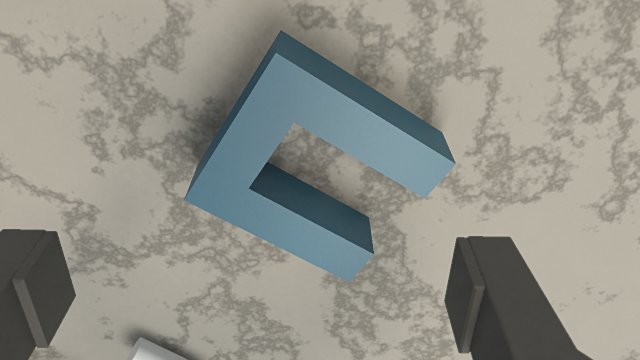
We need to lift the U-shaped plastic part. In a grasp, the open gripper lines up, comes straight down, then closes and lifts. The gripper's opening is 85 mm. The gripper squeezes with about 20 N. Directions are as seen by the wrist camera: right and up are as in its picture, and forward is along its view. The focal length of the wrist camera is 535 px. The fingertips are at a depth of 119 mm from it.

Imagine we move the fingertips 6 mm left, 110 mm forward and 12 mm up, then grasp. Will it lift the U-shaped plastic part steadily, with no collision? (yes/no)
yes

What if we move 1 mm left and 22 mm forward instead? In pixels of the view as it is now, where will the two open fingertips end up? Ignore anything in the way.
(104, 250) and (426, 255)

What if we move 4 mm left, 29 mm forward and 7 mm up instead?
(101, 221) and (409, 226)

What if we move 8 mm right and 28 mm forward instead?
(144, 247) and (452, 252)

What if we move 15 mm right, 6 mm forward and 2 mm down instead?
(142, 269) and (505, 274)
